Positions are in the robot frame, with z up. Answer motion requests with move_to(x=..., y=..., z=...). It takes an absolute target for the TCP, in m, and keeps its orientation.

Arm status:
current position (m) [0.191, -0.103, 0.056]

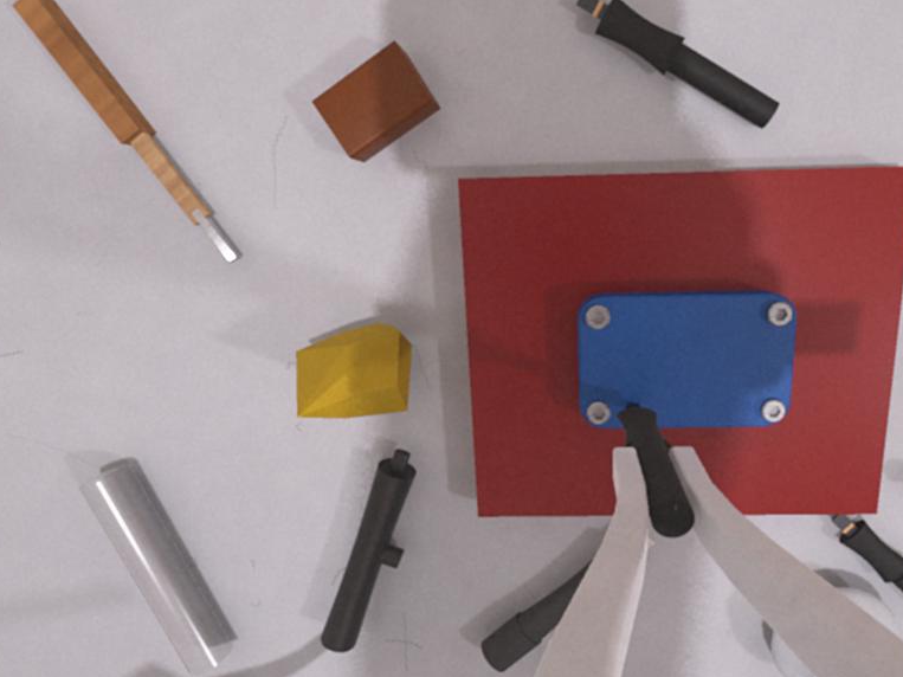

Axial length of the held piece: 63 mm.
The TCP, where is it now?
[0.191, -0.103, 0.056]
